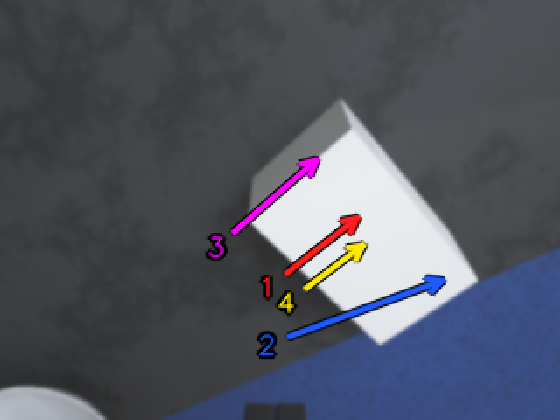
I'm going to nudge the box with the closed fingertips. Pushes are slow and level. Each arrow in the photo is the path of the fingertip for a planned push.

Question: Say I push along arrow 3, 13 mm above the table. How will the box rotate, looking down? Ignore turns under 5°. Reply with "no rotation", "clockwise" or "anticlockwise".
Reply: clockwise
